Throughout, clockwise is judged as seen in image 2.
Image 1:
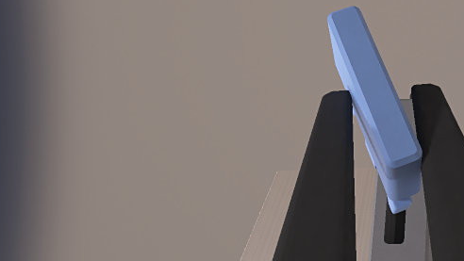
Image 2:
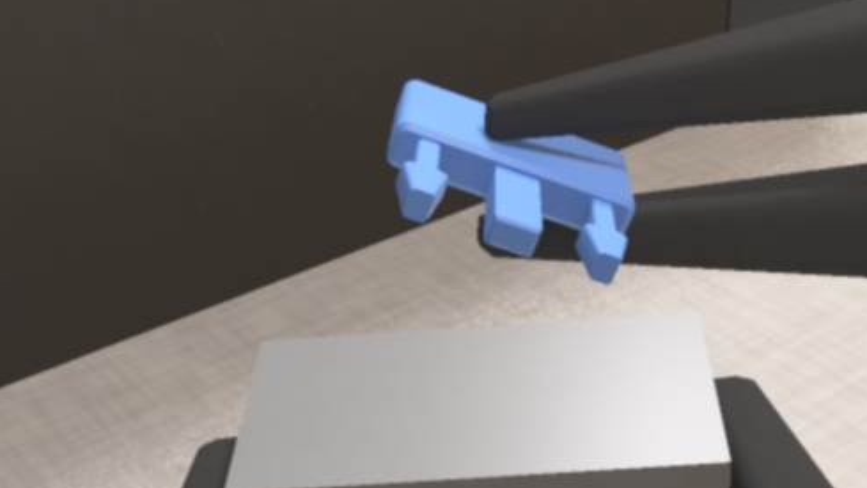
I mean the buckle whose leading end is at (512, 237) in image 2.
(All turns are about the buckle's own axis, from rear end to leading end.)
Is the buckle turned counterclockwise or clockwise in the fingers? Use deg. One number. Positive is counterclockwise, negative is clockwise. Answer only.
-17
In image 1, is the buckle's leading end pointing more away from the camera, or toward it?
away
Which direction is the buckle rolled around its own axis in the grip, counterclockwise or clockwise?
clockwise
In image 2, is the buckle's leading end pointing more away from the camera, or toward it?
toward
